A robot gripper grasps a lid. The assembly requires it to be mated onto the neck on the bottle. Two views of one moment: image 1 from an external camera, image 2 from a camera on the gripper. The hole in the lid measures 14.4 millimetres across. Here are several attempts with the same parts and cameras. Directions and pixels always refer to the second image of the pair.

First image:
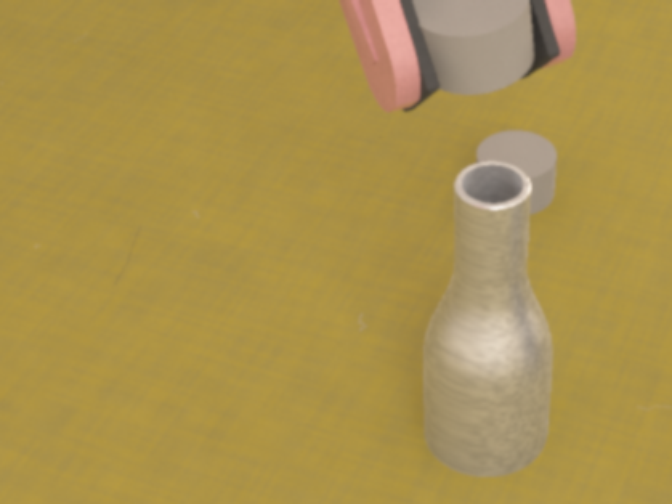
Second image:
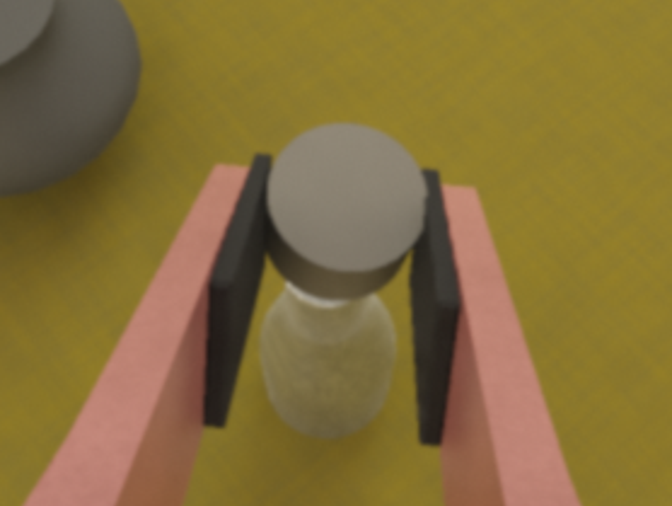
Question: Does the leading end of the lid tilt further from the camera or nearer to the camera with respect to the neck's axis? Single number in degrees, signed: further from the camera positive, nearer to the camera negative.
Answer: +1
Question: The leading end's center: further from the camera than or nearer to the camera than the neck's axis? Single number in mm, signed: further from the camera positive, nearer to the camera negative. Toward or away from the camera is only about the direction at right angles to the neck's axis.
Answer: -4.4
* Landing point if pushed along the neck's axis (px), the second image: [335, 291]

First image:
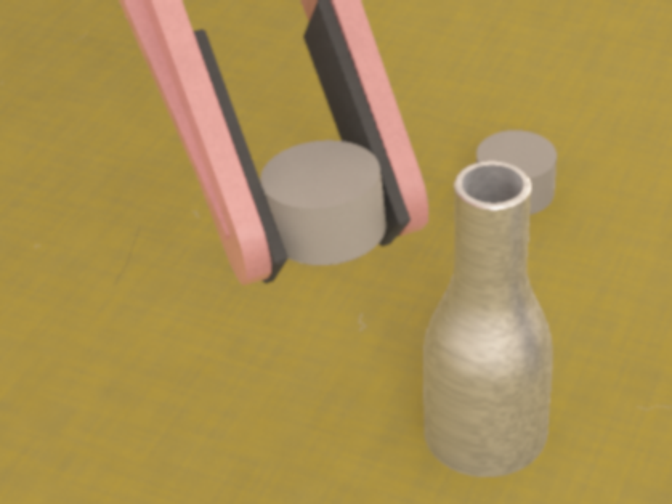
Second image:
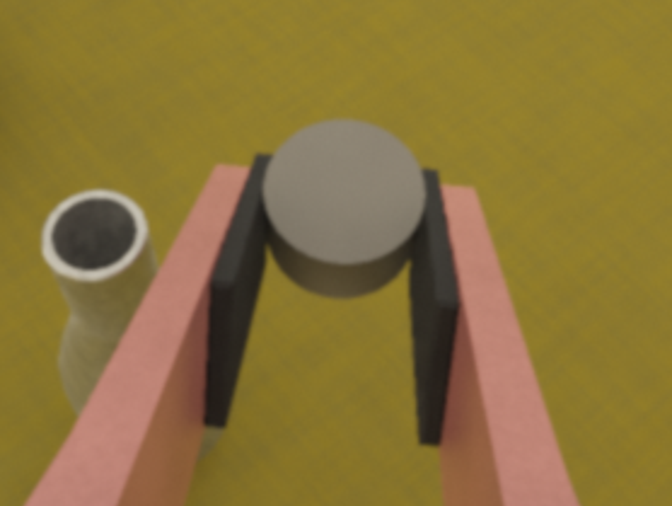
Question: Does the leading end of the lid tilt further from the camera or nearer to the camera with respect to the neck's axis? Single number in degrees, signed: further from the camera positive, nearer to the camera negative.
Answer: +5
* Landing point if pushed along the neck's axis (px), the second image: [340, 237]

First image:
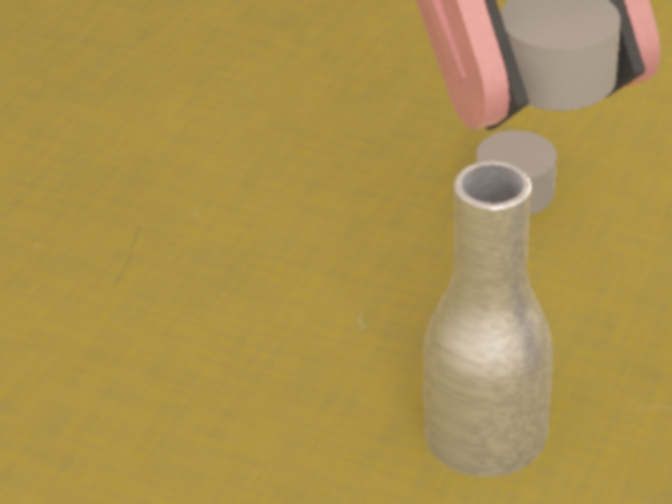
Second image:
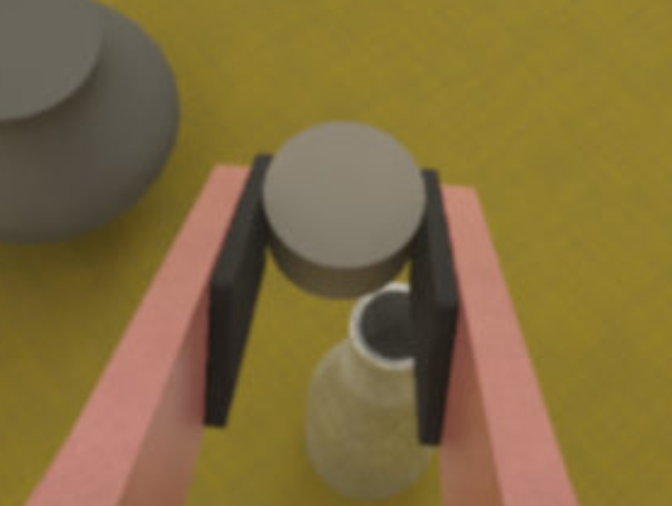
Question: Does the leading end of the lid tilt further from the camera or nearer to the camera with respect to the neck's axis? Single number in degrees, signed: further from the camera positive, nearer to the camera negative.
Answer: +2
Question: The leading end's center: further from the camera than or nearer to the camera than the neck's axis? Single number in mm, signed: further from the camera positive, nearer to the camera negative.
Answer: +3.3
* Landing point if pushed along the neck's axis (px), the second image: [335, 293]

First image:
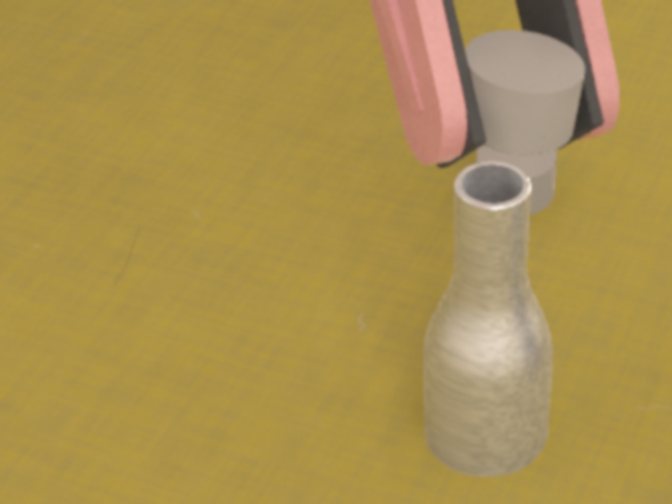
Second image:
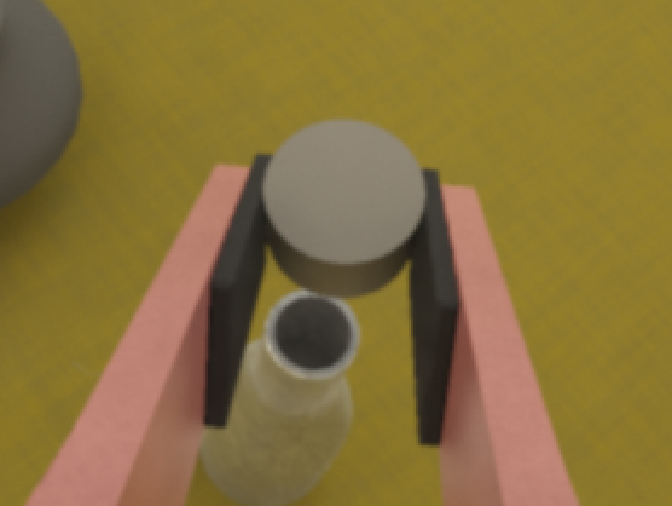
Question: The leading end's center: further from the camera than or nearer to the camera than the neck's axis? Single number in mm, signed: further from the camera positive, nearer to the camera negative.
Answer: +7.5
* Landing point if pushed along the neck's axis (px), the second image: [320, 282]

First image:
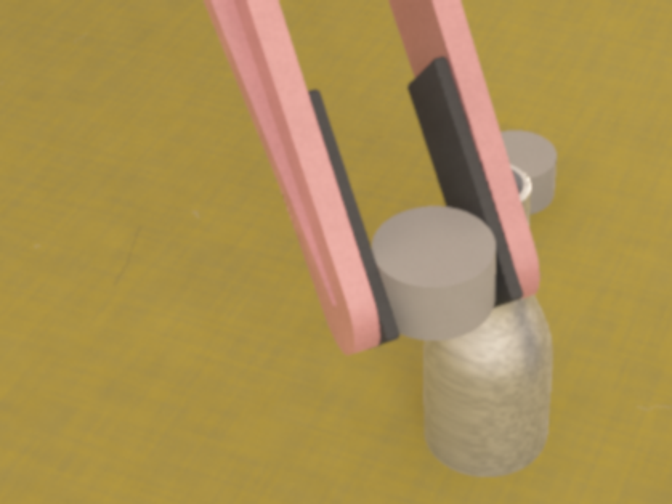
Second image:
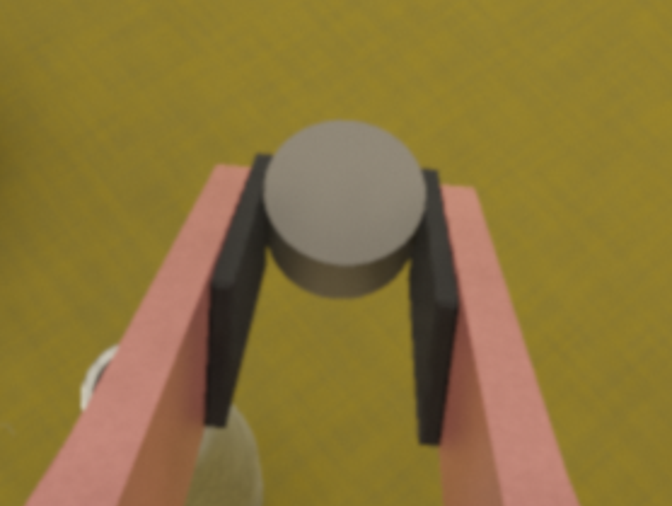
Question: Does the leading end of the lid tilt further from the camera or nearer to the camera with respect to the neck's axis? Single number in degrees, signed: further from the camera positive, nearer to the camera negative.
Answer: 0
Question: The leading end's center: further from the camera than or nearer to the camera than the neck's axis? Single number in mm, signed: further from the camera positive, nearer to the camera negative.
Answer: +17.3
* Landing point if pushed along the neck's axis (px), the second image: [340, 231]

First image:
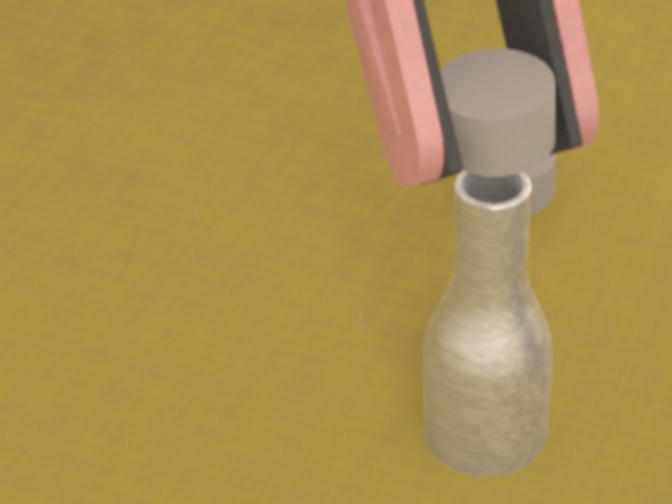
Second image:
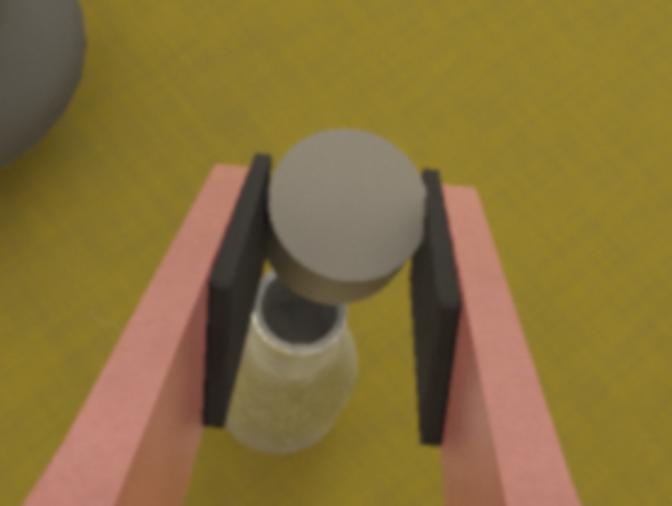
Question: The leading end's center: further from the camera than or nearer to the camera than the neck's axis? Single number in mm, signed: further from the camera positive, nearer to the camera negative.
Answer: +6.9
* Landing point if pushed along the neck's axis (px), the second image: [325, 264]
